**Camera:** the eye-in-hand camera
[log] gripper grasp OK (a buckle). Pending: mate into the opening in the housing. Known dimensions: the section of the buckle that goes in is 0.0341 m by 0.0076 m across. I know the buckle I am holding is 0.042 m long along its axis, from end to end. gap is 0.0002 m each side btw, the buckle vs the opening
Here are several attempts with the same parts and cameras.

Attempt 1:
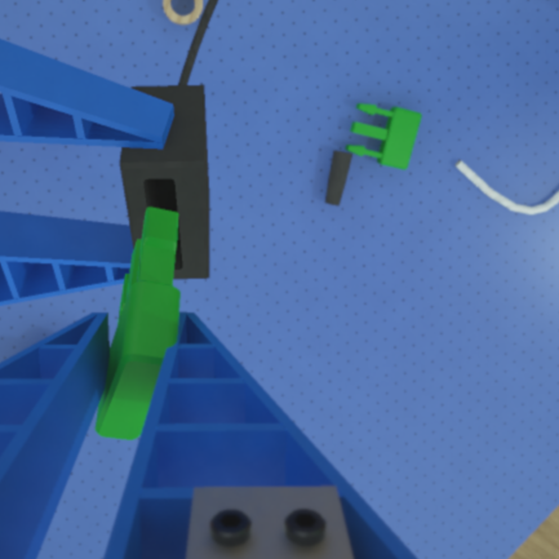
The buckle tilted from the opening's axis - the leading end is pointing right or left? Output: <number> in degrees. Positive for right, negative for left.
1
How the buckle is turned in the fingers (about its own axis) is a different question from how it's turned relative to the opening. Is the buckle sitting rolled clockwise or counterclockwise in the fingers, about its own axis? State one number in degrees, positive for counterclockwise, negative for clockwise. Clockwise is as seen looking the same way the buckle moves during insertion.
-18
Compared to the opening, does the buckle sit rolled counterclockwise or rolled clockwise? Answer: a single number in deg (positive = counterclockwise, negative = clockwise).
-18
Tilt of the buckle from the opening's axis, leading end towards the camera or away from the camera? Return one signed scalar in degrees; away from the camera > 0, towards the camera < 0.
-5
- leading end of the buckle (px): (149, 248)
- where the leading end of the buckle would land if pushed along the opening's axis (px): (152, 213)

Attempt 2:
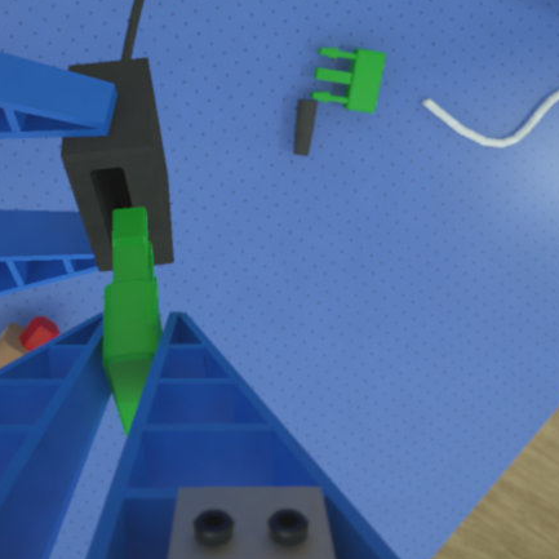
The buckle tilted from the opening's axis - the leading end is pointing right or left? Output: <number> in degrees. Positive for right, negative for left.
0
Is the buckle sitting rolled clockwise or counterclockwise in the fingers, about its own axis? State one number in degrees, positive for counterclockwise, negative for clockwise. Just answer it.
0
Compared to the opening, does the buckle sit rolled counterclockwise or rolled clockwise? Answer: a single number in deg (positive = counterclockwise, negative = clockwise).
-2
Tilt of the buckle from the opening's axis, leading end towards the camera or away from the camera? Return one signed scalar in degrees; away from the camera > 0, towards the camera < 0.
0
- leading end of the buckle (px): (136, 249)
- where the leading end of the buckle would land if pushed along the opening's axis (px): (136, 227)

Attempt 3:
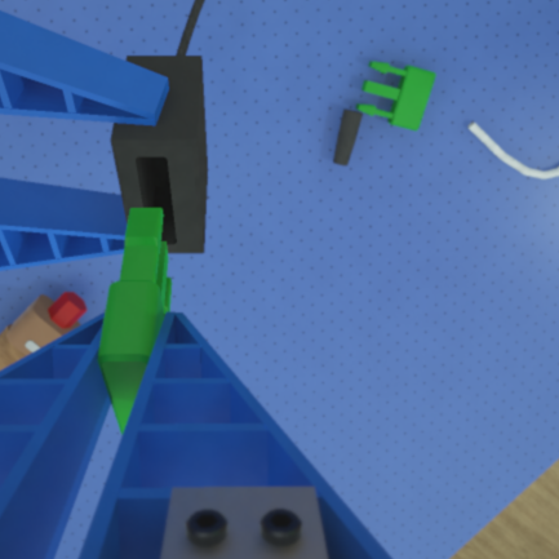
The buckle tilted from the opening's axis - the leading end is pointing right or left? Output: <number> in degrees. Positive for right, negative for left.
0
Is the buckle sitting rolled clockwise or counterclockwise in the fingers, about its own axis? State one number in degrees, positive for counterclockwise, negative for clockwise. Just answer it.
0
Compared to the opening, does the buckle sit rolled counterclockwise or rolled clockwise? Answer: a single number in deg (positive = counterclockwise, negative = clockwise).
0
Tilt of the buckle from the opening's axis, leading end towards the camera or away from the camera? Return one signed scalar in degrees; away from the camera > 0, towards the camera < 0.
0
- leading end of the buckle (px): (152, 248)
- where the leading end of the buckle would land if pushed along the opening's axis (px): (157, 203)

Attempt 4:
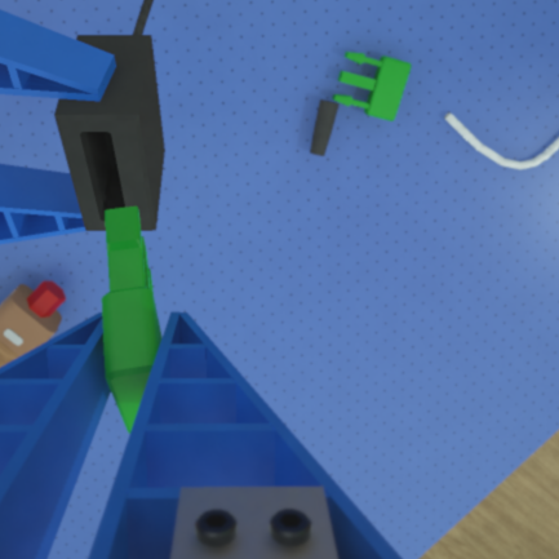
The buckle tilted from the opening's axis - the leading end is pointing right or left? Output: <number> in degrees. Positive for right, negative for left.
-11
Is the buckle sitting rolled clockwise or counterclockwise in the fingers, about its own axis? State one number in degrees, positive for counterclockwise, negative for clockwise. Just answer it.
-1
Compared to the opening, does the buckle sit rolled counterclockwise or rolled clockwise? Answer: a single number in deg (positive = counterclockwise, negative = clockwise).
0
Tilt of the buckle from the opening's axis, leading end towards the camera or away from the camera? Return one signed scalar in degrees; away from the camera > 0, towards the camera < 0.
-4
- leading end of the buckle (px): (129, 244)
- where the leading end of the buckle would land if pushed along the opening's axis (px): (139, 178)

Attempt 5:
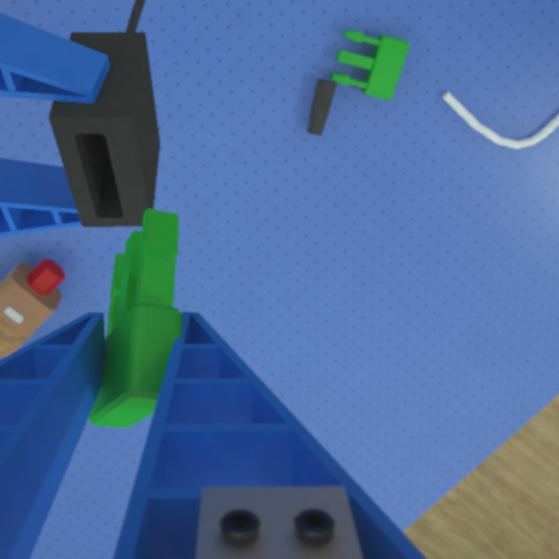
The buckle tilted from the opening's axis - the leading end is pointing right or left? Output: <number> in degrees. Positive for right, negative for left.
-2
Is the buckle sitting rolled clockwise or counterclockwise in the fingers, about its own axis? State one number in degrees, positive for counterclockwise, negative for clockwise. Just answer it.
-23
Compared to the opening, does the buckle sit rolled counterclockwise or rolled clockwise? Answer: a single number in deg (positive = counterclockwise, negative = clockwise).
-23
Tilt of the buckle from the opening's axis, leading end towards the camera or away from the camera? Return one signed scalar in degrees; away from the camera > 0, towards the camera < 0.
-12
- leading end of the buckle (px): (144, 237)
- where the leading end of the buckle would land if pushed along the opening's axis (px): (153, 161)

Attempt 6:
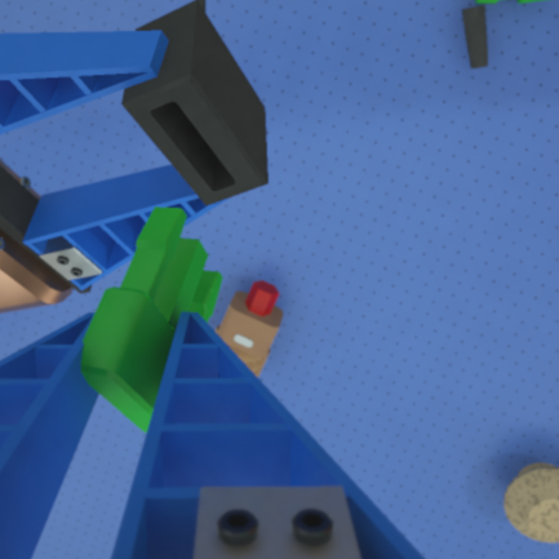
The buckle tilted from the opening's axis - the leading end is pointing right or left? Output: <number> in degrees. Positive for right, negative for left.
15
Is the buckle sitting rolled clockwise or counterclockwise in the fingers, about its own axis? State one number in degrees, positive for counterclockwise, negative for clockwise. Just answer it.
17
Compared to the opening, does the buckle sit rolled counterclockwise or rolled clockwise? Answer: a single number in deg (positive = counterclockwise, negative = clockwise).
-12
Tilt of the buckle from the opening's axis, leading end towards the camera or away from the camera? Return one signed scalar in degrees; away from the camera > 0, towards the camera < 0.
-10
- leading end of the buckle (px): (190, 244)
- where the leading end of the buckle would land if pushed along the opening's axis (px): (196, 155)

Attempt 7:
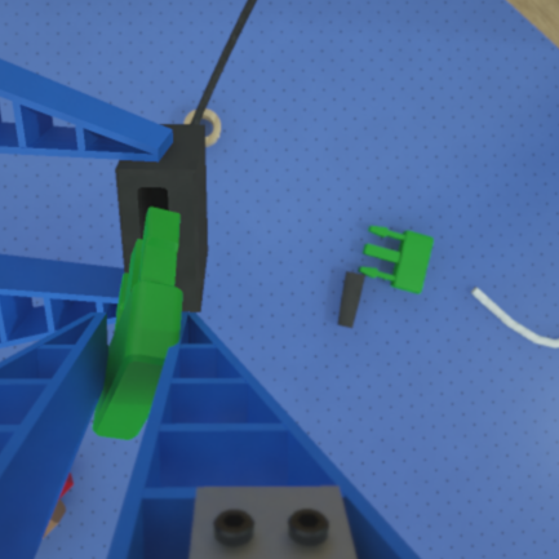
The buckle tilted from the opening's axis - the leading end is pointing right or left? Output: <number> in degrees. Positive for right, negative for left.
-7
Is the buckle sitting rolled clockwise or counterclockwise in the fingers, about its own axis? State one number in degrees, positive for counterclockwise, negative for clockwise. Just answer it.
-20
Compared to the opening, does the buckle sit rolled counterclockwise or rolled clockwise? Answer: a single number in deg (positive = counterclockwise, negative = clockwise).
-20
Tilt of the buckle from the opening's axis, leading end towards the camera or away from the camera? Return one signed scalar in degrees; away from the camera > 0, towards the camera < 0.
-20
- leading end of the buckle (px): (149, 248)
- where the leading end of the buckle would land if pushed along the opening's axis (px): (155, 226)

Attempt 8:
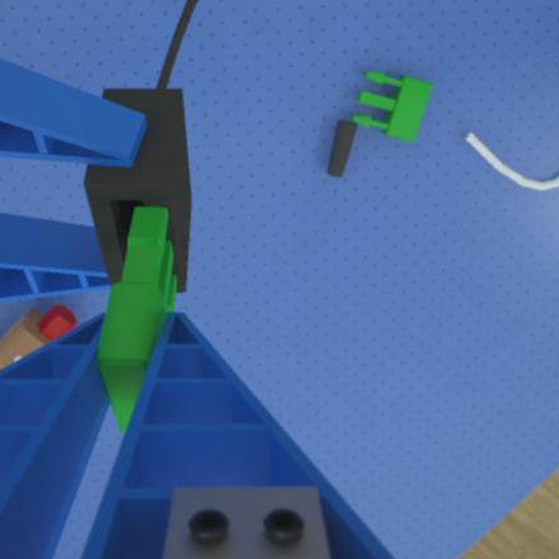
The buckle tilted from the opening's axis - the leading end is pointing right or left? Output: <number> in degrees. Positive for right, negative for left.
2
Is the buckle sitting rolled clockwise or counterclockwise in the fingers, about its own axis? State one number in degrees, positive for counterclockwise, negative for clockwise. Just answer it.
0
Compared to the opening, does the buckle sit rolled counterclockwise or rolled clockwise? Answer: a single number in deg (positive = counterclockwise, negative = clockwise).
0
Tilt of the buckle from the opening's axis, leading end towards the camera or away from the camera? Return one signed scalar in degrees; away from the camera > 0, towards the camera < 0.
-1
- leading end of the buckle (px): (157, 247)
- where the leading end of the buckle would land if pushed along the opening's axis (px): (158, 239)
